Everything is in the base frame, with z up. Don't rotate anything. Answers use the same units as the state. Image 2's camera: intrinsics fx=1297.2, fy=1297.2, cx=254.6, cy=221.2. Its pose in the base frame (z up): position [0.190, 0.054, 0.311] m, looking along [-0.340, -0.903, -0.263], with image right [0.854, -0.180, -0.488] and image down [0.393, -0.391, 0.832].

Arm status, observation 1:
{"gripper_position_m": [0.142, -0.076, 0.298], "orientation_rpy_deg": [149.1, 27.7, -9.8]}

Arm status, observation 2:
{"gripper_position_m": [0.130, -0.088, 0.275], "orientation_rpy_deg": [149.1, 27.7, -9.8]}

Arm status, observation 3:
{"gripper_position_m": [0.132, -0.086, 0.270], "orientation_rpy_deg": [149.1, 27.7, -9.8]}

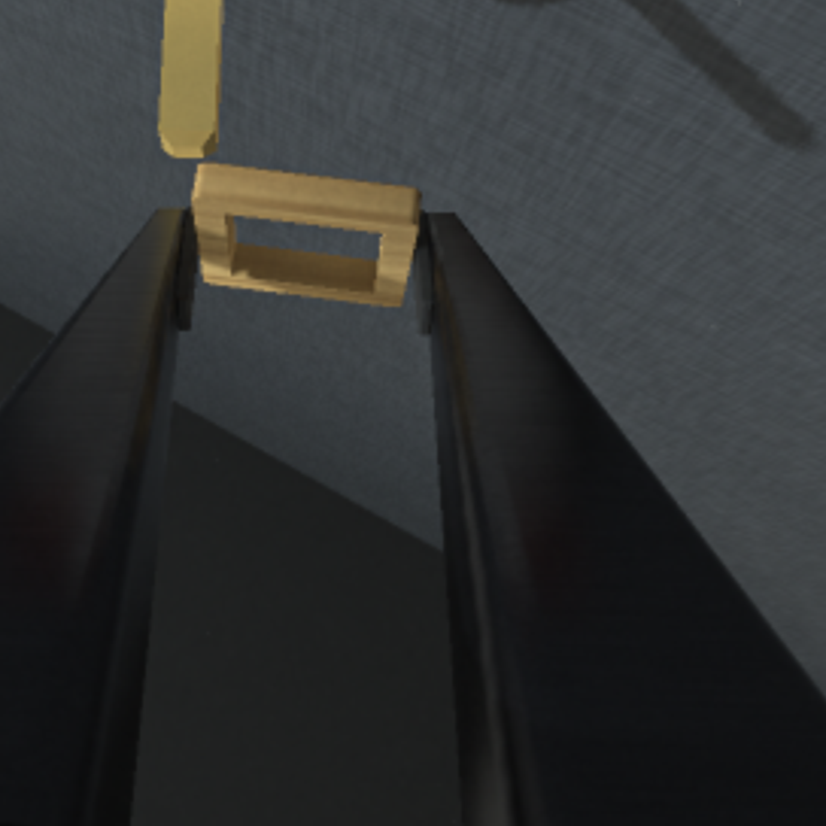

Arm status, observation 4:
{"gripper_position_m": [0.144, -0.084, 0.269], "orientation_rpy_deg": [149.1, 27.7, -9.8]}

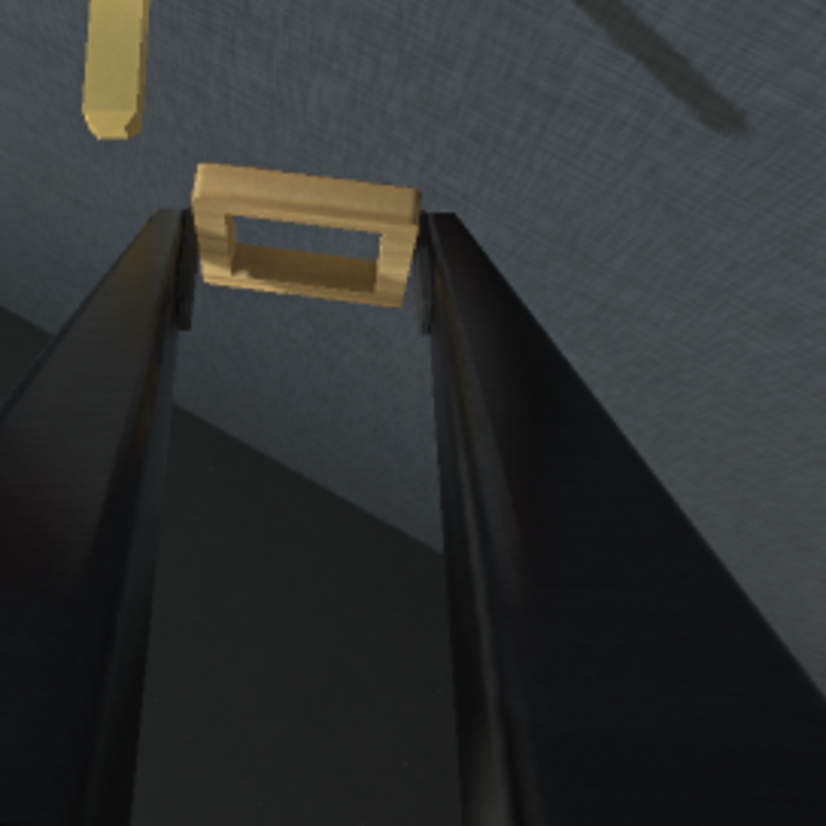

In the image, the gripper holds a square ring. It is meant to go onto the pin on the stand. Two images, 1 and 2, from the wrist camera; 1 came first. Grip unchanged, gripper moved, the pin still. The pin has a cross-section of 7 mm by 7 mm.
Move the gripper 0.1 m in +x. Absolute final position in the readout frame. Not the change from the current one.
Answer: [0.244, -0.084, 0.269]
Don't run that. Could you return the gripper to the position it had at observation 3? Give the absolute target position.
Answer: [0.132, -0.086, 0.270]
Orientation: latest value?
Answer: [149.1, 27.7, -9.8]
